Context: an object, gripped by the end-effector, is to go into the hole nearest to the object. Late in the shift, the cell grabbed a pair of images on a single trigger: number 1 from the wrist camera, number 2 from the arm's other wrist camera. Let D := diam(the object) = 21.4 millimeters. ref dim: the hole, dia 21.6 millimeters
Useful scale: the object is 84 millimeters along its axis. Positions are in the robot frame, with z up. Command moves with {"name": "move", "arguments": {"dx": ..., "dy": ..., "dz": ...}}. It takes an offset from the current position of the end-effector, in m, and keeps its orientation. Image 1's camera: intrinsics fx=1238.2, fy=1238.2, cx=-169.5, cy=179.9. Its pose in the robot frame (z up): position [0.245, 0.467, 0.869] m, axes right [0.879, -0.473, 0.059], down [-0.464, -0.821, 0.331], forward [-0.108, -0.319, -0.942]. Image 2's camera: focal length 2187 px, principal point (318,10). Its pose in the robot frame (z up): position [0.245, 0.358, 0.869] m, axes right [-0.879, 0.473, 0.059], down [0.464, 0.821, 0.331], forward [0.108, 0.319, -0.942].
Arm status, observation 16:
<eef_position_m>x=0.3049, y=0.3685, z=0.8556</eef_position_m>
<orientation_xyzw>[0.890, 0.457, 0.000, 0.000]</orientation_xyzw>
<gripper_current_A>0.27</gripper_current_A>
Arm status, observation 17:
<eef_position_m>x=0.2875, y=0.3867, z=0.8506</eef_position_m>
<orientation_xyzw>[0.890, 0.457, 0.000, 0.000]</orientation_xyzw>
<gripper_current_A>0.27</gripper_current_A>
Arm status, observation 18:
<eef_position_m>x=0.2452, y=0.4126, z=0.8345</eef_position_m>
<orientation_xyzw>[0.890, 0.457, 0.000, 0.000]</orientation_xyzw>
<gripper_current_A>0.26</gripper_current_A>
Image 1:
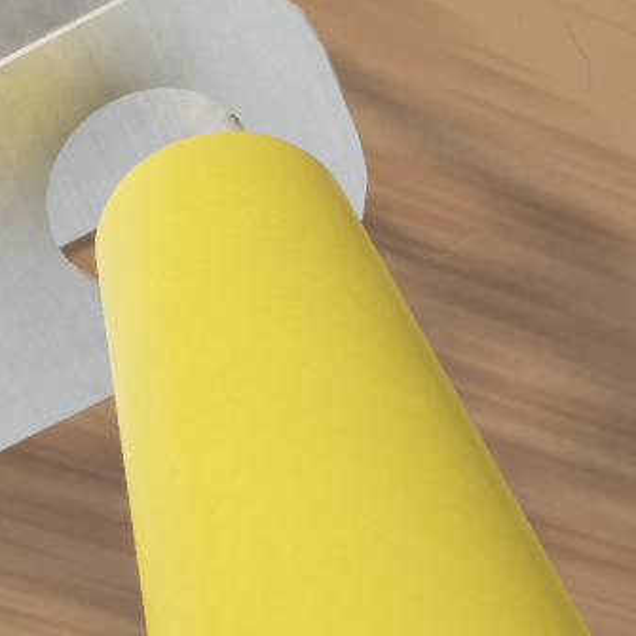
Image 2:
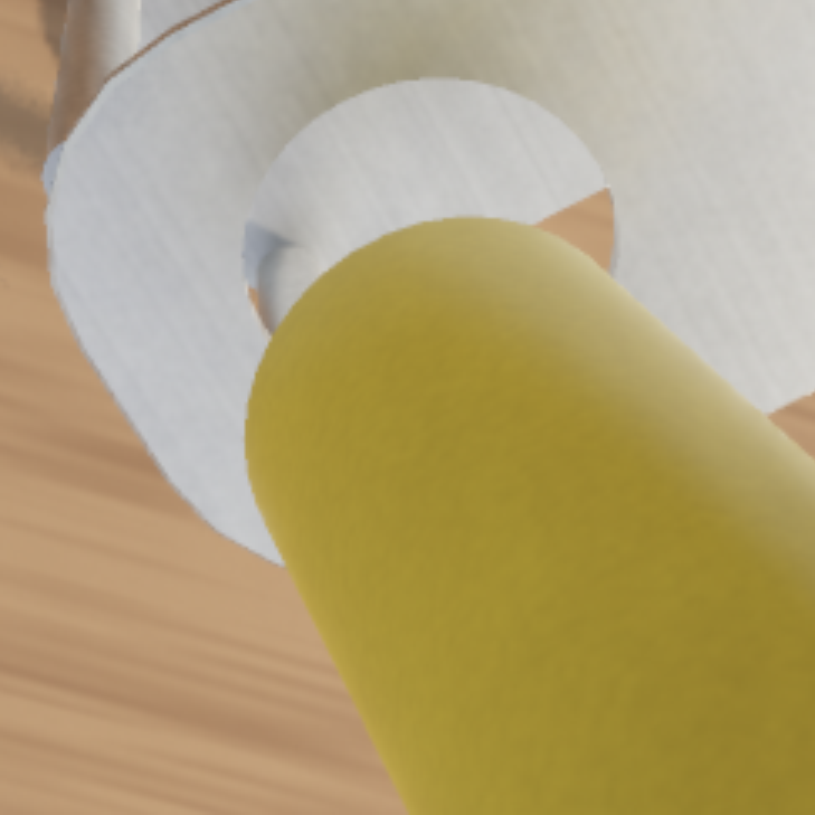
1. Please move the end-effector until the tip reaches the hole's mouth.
{"name": "move", "arguments": {"dx": -0.0016, "dy": -0.0008, "dz": -0.0144}}
